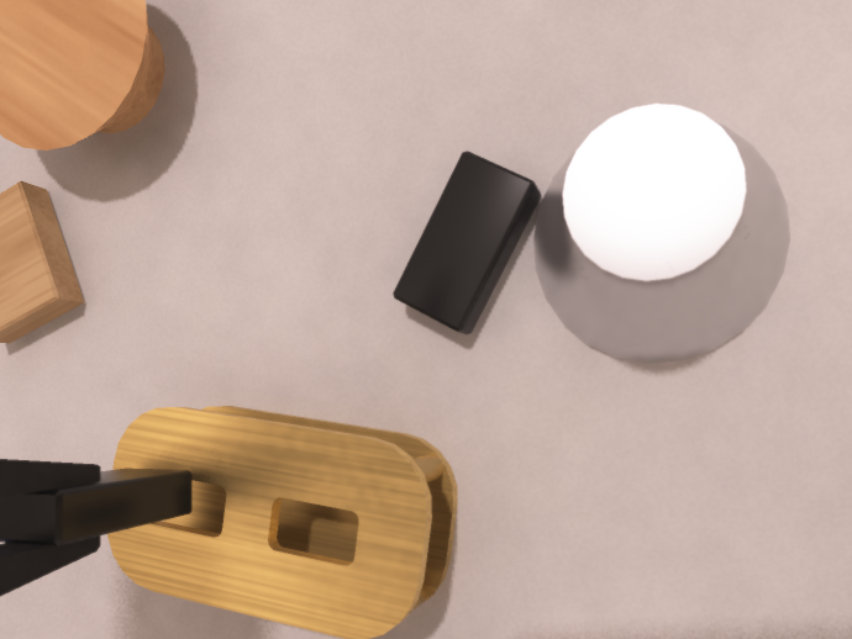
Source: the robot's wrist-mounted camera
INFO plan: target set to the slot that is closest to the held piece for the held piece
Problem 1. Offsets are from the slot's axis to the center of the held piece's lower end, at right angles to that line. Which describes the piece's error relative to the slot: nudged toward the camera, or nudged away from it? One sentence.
It's nudged away from the camera.

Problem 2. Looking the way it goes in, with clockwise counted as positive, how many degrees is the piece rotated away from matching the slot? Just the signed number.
-8

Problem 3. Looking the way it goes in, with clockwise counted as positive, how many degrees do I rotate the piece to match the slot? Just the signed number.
+8

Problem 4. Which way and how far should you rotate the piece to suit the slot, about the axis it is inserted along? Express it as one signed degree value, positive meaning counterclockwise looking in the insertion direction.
-8°

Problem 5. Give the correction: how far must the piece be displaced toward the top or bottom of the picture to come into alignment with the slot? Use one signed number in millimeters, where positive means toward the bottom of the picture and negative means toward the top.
+3.6 mm

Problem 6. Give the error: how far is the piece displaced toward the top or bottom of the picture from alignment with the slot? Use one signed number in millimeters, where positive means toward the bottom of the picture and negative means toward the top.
-3.6 mm

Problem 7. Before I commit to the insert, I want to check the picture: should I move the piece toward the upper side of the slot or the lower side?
Move it toward the lower side in the picture.
